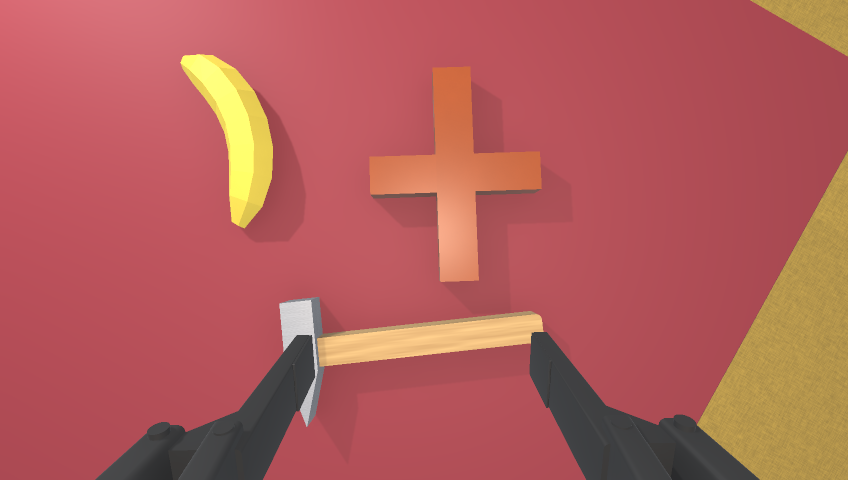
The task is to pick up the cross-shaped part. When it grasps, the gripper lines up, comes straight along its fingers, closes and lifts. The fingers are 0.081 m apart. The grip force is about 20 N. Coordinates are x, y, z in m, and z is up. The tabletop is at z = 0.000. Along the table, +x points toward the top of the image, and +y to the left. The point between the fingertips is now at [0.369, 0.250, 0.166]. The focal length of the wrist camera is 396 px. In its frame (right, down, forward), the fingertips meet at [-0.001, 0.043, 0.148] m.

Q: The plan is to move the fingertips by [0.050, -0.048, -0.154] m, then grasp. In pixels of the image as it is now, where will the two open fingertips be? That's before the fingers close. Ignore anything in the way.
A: [431, 240] and [536, 239]

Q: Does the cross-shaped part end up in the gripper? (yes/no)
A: yes
